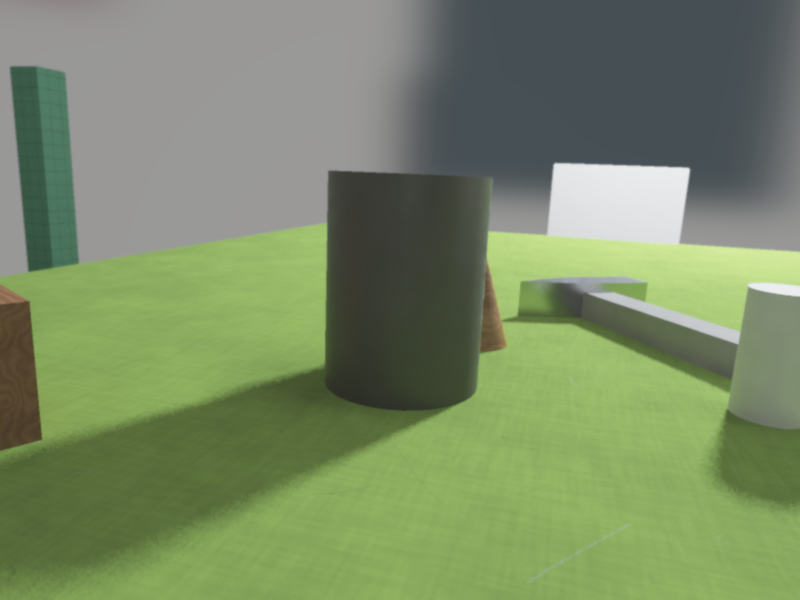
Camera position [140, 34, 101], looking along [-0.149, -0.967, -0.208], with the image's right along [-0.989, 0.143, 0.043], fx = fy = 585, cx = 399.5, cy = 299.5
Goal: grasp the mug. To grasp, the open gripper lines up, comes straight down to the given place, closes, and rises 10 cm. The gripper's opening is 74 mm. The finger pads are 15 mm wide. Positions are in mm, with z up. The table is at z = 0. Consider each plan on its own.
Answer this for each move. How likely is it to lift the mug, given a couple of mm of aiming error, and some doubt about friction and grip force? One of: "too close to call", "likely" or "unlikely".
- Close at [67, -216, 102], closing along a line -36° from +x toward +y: too close to call
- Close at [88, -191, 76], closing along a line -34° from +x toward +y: unlikely
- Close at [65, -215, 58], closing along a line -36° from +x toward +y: likely
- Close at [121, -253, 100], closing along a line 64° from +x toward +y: unlikely
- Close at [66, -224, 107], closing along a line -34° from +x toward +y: unlikely
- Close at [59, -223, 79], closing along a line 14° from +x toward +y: unlikely
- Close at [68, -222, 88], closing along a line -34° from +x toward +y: likely
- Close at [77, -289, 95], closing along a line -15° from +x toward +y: unlikely
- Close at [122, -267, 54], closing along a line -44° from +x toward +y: likely
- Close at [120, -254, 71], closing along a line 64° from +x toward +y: unlikely
